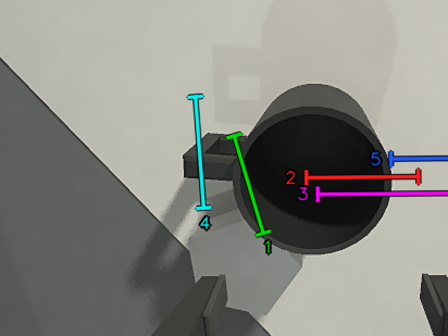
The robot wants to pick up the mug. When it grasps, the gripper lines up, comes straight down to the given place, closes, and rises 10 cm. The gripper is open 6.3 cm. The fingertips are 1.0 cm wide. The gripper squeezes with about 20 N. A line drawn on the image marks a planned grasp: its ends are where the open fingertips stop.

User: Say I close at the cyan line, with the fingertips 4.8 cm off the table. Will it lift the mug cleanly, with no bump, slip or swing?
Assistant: Yes
